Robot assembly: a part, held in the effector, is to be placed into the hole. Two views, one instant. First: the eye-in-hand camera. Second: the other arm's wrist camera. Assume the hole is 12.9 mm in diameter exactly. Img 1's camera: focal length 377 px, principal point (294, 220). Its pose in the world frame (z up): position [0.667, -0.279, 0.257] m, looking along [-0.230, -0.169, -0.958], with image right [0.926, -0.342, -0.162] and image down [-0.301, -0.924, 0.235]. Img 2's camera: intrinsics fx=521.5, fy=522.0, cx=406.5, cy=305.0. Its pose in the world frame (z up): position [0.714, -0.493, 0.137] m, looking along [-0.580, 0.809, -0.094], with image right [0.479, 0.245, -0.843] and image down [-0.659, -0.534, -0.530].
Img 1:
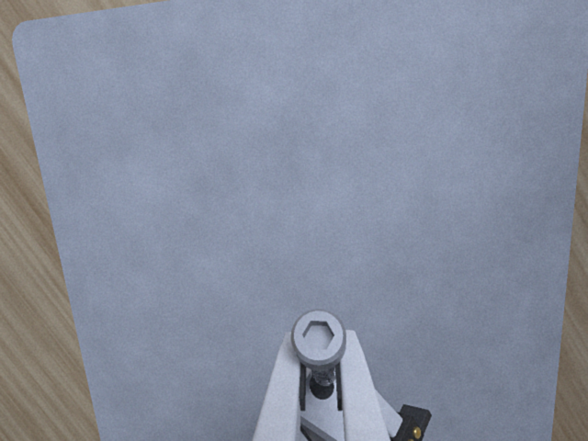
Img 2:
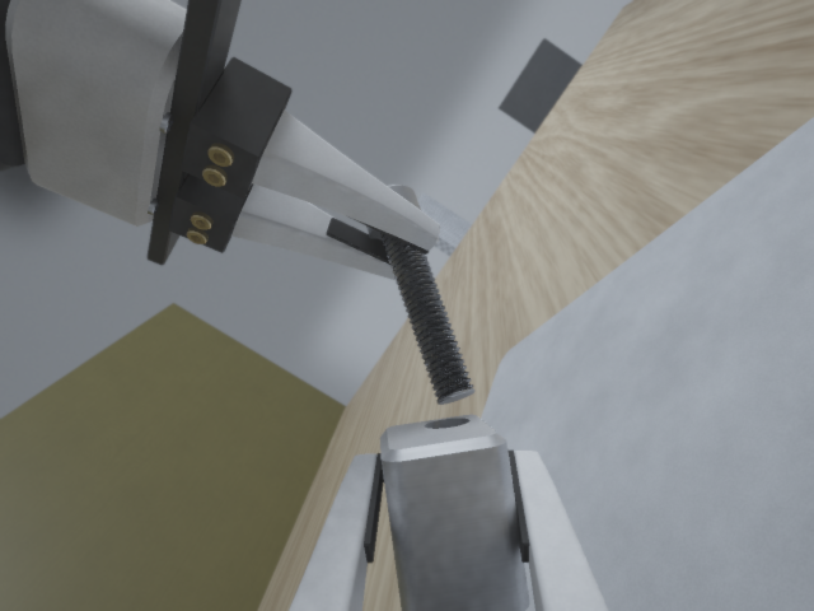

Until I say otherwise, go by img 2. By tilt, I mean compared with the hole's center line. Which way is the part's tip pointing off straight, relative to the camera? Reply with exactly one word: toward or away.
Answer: toward
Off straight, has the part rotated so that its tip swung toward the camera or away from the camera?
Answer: Toward the camera
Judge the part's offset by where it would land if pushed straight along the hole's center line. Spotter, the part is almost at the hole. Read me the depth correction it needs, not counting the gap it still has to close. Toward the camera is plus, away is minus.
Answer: +3.0 mm
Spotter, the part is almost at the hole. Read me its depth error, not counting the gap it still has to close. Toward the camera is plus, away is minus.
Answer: -3.0 mm
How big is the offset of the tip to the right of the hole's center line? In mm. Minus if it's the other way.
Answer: +3.7
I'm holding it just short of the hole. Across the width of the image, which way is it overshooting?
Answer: To the right.
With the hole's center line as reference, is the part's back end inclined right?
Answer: no
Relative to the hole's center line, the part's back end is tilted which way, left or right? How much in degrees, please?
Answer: left, 11.3°
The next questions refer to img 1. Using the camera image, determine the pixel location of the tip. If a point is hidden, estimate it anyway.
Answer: (324, 373)
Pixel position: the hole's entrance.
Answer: (321, 385)
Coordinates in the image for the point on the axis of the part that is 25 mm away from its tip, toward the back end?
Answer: (323, 362)
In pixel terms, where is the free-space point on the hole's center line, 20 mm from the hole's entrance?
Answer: (335, 379)
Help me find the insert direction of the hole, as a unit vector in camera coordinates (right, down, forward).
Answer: [-0.24, 0.51, 0.83]
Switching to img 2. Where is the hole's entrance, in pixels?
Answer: (447, 423)
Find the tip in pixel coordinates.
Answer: (456, 398)
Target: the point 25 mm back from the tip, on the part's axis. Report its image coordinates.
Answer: (428, 319)
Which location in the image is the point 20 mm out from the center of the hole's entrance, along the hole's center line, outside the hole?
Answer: (437, 352)
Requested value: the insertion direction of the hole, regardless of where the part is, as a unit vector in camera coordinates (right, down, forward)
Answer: [0.14, 0.99, -0.04]
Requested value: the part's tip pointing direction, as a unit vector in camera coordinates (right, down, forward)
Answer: [0.30, 0.90, -0.32]
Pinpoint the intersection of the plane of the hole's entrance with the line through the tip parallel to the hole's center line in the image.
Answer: (459, 419)
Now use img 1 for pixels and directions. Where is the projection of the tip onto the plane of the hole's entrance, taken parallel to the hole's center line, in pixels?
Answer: (321, 375)
